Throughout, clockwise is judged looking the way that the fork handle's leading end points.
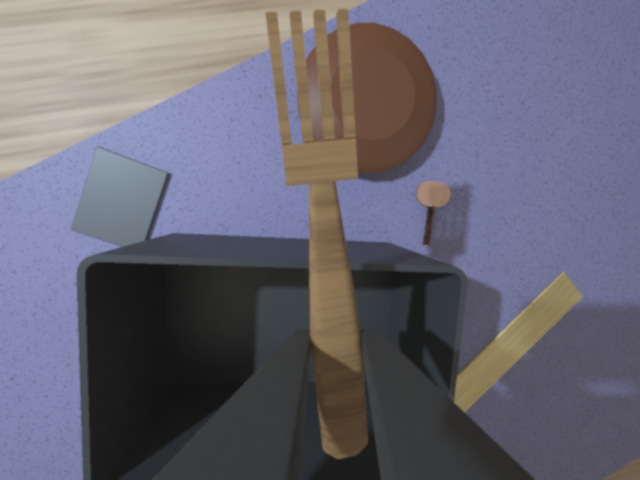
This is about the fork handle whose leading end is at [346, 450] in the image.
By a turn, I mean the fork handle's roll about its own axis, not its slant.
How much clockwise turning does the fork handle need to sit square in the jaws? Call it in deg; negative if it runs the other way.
+10.7
